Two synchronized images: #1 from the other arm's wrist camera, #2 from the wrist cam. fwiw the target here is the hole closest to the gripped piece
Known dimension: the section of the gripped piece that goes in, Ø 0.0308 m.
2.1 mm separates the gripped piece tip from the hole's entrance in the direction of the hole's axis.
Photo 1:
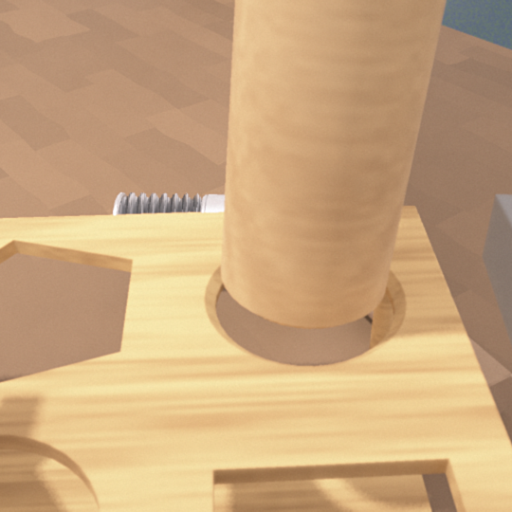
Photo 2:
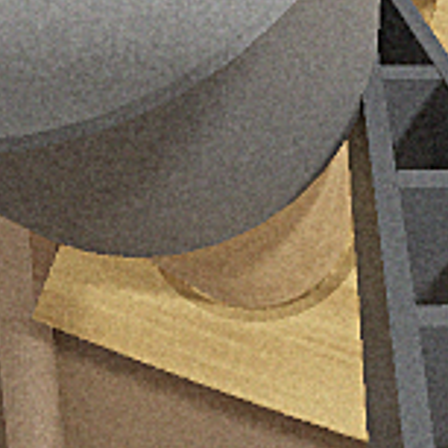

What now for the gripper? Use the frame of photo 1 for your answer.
Swing the gripped piece's rear end 4 degrees left and 2 degrees towards the camera, pivoting on its leading end. Move the gripped piece 1 mm towards the camera. Then push it straight in.
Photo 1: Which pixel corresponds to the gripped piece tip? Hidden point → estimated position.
(302, 282)
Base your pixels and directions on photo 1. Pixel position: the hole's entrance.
(304, 295)
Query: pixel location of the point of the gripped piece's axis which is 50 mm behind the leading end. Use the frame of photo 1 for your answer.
(336, 16)
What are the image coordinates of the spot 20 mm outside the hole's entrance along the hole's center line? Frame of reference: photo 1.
(308, 206)
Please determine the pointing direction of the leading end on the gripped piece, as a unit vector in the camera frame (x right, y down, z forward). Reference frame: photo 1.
[-0.08, 0.82, 0.57]
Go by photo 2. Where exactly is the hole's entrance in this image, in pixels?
(255, 206)
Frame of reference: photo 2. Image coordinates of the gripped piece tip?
(255, 212)
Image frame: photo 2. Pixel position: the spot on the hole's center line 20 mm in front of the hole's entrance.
(254, 184)
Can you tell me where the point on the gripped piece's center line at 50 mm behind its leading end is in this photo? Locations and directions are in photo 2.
(217, 148)
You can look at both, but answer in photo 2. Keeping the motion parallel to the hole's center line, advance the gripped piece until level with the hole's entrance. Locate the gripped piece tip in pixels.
(255, 214)
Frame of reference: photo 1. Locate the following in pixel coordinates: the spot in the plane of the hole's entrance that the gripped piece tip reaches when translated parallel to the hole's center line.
(301, 291)
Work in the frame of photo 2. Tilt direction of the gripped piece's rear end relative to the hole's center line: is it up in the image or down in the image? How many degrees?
0 degrees
